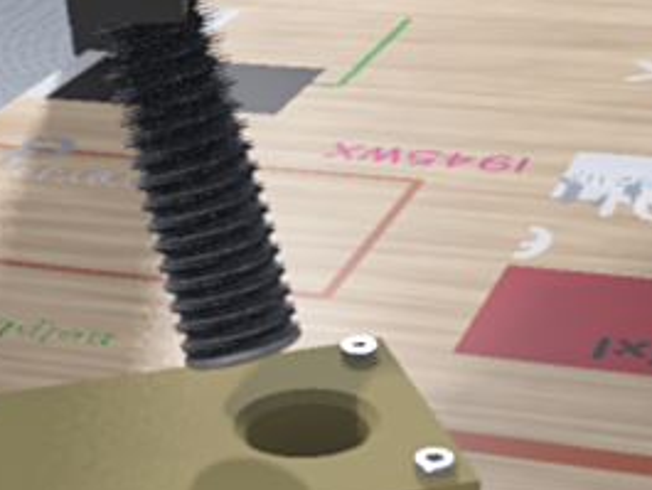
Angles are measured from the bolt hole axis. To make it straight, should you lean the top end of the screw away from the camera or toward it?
toward

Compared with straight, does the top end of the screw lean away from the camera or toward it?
away

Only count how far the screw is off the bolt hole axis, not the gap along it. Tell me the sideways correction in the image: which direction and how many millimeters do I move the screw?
Right, 9.4 mm

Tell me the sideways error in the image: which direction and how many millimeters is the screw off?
Left, 9.4 mm

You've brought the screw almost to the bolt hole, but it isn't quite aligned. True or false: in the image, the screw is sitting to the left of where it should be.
True

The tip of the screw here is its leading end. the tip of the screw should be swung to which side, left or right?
left

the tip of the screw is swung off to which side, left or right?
right
